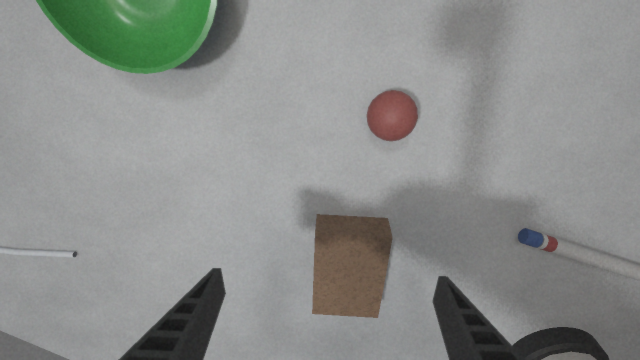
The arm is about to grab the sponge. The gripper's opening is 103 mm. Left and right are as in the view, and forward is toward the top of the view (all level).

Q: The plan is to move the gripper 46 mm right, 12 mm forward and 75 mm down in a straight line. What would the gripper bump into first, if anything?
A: Nothing
